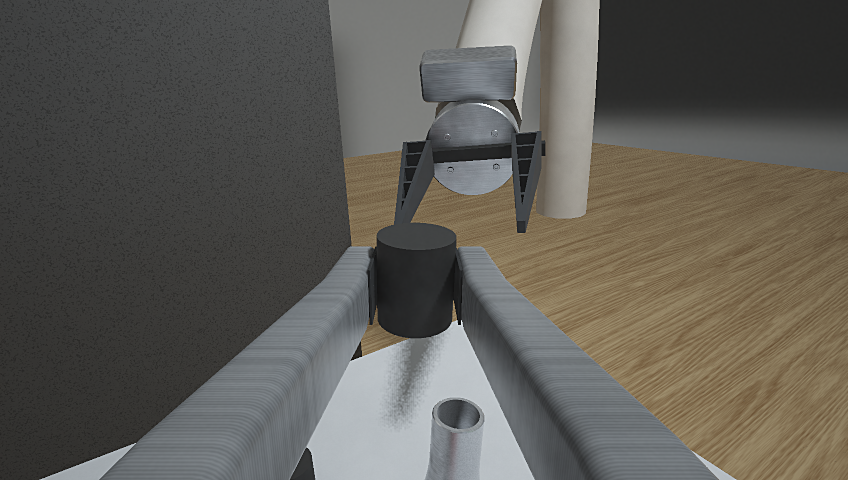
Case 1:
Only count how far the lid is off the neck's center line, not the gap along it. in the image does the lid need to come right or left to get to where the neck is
right
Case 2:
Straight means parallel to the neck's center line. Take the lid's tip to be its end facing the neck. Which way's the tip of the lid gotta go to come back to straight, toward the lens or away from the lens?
Toward
